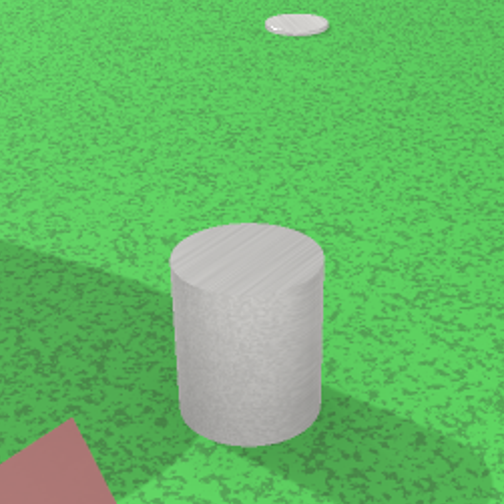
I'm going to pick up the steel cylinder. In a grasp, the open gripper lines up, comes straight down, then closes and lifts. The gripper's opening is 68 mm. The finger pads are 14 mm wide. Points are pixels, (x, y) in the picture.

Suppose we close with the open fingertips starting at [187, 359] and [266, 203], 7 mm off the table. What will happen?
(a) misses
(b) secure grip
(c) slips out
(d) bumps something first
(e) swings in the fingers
d
